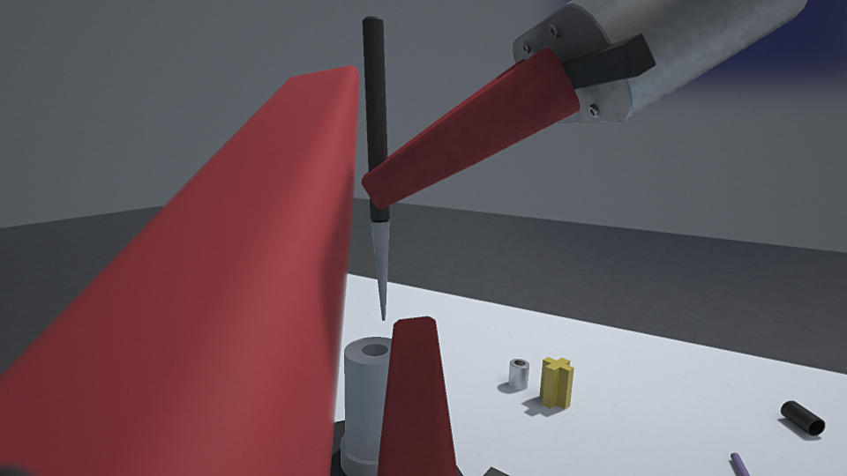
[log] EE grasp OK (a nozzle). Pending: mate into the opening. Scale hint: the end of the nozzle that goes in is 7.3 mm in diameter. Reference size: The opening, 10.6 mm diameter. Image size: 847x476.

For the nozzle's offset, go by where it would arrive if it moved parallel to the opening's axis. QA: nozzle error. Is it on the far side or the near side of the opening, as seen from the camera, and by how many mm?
Far side, 5 mm
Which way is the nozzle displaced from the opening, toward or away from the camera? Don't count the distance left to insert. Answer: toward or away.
away
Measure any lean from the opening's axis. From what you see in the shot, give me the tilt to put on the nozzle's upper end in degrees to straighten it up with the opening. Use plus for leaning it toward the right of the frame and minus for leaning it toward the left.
2.4°
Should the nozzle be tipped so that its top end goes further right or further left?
right
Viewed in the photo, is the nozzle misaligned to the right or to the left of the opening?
Right
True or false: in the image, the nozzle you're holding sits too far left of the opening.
False
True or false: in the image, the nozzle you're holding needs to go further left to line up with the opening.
True
